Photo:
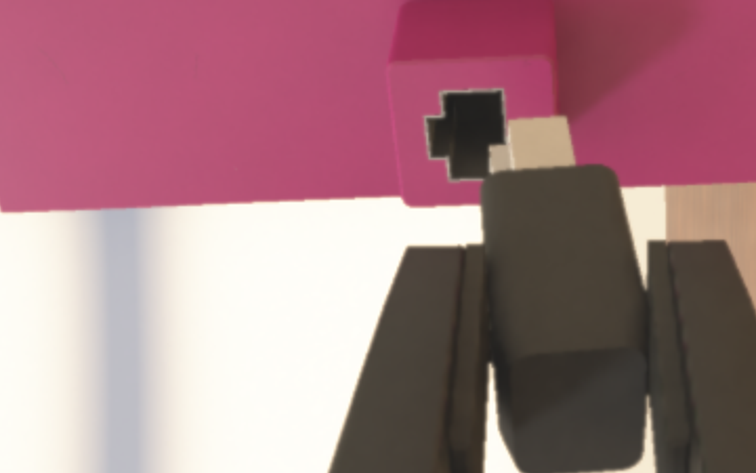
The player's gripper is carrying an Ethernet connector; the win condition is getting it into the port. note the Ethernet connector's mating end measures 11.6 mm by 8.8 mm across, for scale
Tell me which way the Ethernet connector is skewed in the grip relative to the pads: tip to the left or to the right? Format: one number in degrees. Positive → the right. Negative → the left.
-5

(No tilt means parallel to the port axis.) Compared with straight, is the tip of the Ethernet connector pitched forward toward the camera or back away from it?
The tip is pitched forward toward the camera.

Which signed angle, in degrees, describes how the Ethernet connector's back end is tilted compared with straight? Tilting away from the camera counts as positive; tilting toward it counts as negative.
+2°
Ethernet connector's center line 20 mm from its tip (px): (554, 263)

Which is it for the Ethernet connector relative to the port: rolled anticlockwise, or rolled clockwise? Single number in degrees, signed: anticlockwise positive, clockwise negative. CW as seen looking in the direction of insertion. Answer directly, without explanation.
-2
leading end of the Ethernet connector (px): (537, 160)
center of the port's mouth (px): (475, 135)
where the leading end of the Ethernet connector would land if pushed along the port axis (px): (538, 112)
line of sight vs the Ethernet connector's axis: 33°
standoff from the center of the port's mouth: 11 mm

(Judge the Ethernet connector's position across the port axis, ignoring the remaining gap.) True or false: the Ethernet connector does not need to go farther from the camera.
False

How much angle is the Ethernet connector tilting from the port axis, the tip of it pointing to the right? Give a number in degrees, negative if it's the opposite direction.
-5
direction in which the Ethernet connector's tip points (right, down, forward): [-0.10, -0.57, 0.82]
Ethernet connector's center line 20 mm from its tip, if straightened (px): (536, 258)
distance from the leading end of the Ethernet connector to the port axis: 8 mm
